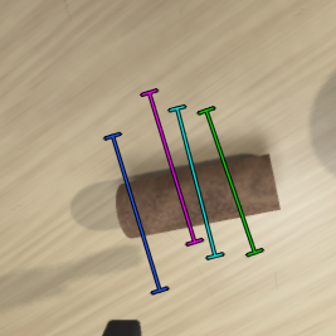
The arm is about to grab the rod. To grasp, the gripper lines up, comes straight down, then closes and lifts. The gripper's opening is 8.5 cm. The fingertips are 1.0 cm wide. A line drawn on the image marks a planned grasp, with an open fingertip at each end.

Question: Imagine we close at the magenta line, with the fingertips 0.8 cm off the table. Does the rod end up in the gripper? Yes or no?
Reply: Yes
